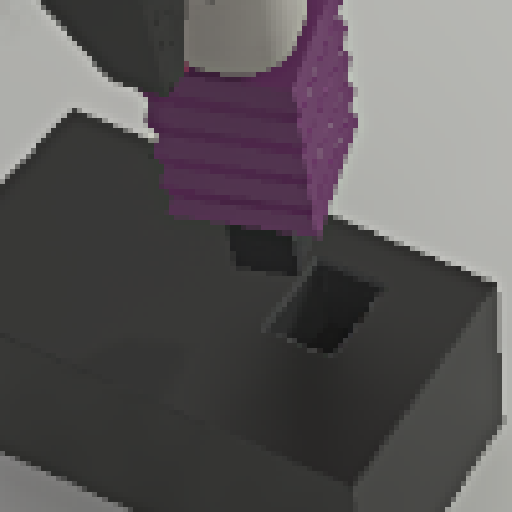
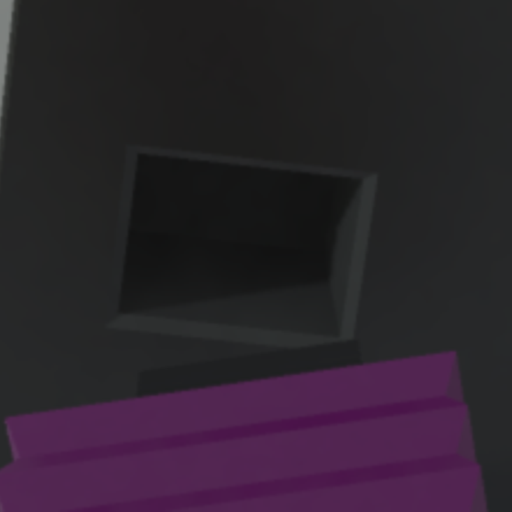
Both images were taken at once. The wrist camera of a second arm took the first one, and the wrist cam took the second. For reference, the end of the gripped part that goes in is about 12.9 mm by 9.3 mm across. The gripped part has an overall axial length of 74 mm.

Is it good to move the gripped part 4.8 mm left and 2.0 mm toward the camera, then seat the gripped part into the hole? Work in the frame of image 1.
Not yet. That move goes the wrong way. Swing the gripped part's back end 2° toward the camera, pivoting on its tip. Turn it 17° clockwise, as seen from its back end. Move the gripped part 4.8 mm right and 2.0 mm toward the camera. Then slide it straight in.
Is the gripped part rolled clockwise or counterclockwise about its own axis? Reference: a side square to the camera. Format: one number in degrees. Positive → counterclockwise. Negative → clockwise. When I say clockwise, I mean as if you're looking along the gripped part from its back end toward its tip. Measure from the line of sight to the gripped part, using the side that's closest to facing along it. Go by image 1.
-23
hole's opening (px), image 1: (324,305)
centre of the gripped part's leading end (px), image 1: (279,241)
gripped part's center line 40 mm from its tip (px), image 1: (241,30)
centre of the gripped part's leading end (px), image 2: (261,423)
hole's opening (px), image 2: (240,250)
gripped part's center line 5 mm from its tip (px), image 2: (261,466)
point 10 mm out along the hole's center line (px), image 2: (245,314)
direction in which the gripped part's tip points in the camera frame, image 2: [0.01, -0.23, 0.97]
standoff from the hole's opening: 13.8 mm
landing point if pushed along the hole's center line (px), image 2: (253,325)
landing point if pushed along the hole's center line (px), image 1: (290,300)
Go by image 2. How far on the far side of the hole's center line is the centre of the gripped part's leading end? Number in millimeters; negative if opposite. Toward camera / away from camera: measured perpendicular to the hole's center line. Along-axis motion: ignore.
+5.2
